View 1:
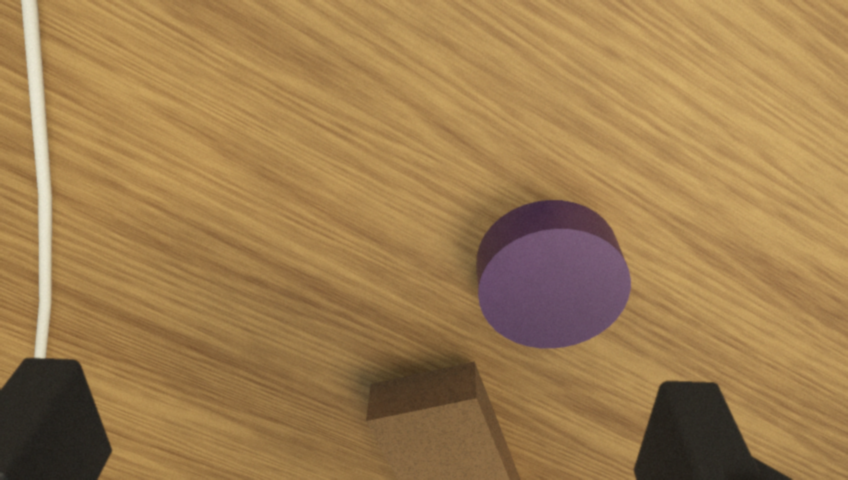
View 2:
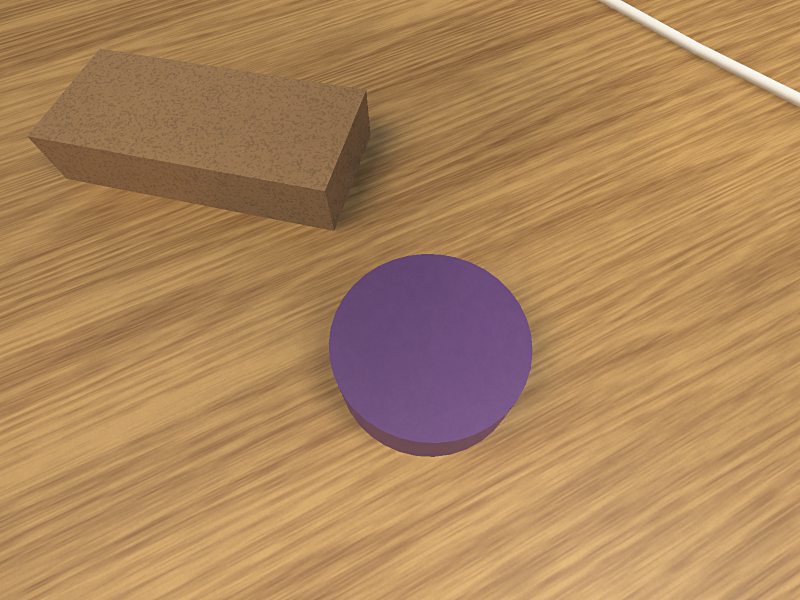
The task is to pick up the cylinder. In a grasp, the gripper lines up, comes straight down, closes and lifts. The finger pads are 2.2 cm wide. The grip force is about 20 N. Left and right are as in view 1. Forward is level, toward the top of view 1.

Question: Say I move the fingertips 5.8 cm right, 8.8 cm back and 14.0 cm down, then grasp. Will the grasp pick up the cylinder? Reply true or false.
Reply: true
